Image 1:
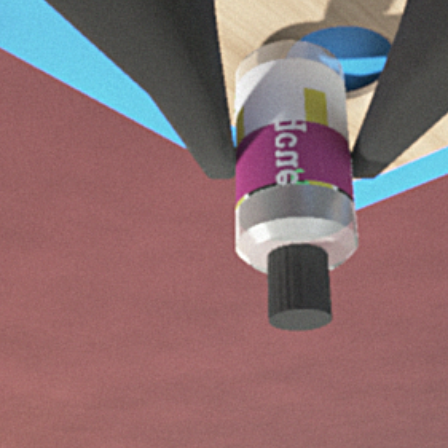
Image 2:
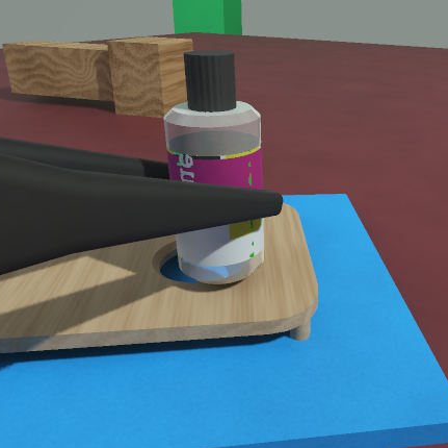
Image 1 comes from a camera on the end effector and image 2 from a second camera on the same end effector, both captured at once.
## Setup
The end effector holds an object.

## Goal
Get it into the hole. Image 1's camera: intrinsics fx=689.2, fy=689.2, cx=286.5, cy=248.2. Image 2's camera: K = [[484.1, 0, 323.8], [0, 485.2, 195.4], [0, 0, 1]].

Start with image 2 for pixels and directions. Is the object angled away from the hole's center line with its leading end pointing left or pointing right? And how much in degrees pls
0.9° right
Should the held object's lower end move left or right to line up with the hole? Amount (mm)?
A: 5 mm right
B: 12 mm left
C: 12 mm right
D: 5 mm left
D
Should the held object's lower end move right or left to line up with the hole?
left
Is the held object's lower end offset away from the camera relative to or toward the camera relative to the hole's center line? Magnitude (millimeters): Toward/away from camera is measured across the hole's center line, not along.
10 mm toward
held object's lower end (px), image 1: (289, 71)
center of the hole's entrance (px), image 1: (340, 72)
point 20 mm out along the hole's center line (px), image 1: (346, 152)
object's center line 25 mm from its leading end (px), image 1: (293, 175)
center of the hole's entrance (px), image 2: (202, 256)
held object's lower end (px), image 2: (222, 265)
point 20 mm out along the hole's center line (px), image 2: (198, 190)
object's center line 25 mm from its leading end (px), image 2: (216, 176)
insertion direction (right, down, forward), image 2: [-0.04, 0.93, 0.37]
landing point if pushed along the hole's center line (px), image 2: (222, 273)
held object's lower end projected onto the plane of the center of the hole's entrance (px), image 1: (288, 61)
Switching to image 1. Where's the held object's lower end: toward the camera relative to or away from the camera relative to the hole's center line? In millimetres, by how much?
4 mm toward
